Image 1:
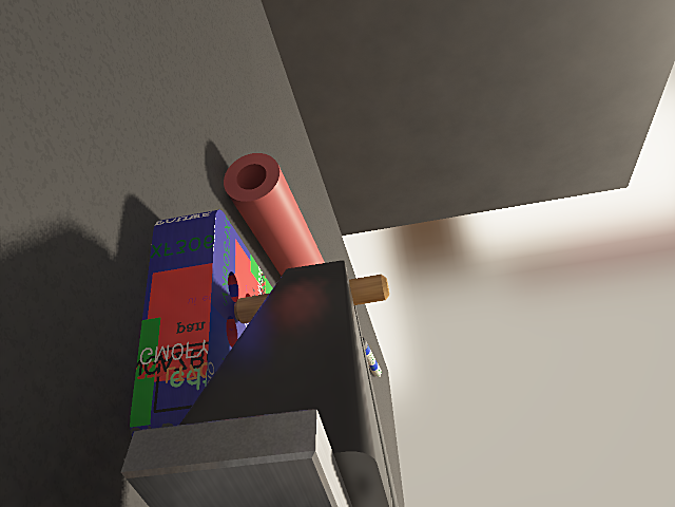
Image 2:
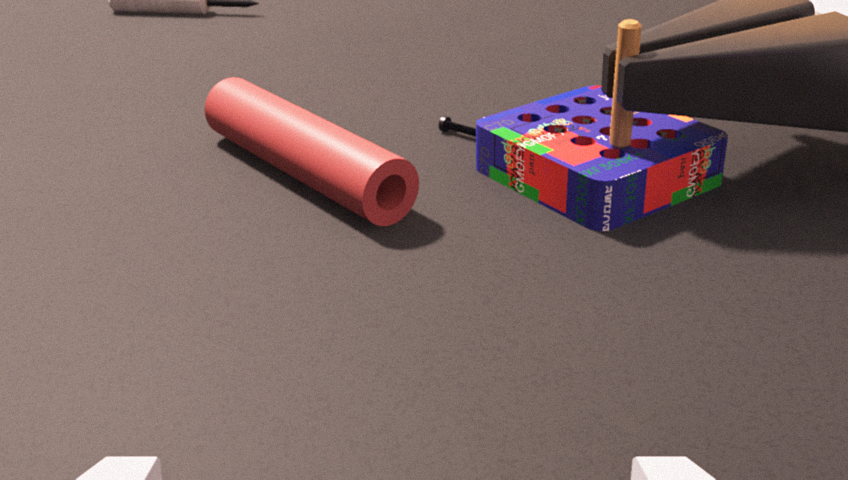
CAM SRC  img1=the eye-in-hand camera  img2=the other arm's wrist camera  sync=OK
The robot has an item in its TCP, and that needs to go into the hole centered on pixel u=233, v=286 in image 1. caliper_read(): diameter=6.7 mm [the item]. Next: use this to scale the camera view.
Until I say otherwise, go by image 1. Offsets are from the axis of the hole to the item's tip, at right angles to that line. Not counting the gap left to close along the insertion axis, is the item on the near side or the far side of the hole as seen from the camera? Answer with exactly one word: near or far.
near
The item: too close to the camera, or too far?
Too close
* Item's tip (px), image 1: [237, 311]
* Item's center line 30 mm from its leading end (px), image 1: [349, 292]
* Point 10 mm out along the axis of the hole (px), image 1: [270, 280]
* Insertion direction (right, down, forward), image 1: [-0.98, 0.16, 0.13]
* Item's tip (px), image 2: [619, 145]
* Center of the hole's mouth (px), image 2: [612, 153]
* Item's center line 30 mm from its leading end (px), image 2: [627, 53]
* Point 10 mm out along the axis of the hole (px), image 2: [614, 123]
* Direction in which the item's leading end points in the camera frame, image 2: [0.01, 0.87, 0.49]
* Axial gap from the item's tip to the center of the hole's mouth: 0.2 mm
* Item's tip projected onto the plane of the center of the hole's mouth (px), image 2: [619, 146]
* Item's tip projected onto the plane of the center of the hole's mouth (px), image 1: [236, 311]
